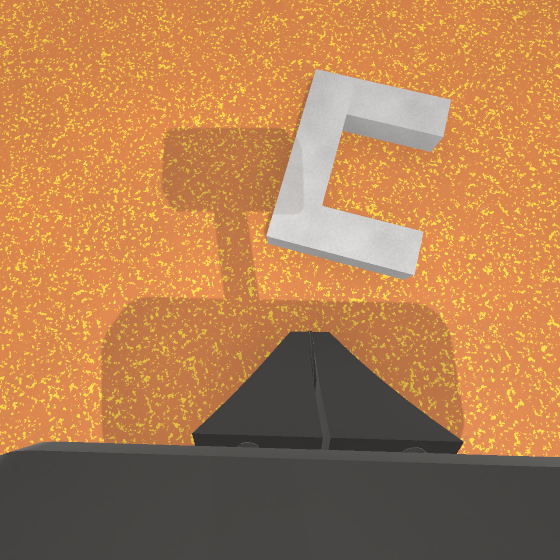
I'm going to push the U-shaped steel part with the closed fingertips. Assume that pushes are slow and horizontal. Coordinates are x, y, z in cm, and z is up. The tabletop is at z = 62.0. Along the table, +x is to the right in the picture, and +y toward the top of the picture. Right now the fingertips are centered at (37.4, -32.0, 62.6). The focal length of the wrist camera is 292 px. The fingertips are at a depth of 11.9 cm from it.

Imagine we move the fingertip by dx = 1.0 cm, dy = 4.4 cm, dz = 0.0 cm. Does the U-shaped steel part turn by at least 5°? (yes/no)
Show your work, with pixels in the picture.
The push goes from (309, 338) to (331, 234).
In the picture, it goes mostly up.
The center of mass is at (346, 169).
The push's line passes through the center of mass.
Pushing up, through the center of mass, slides it with almost no turn.
Answer: no
